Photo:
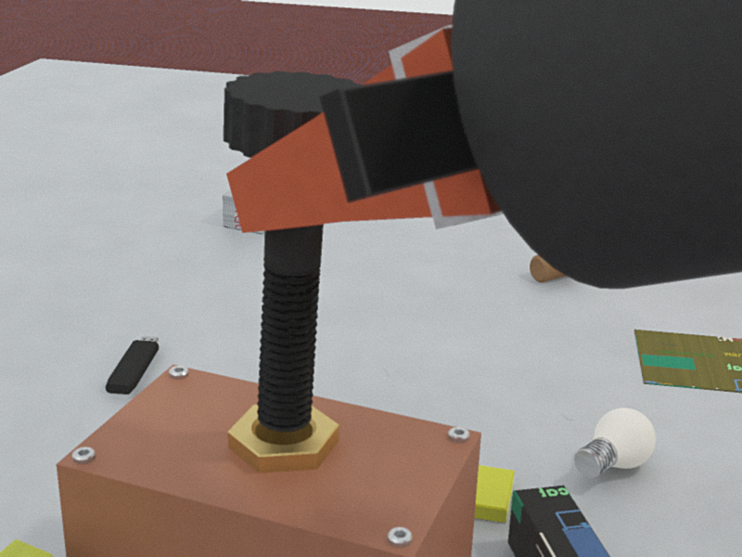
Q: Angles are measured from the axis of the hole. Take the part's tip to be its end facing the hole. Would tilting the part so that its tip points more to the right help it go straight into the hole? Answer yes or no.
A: yes

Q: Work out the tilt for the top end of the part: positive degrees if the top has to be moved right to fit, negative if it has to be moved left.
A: -3°
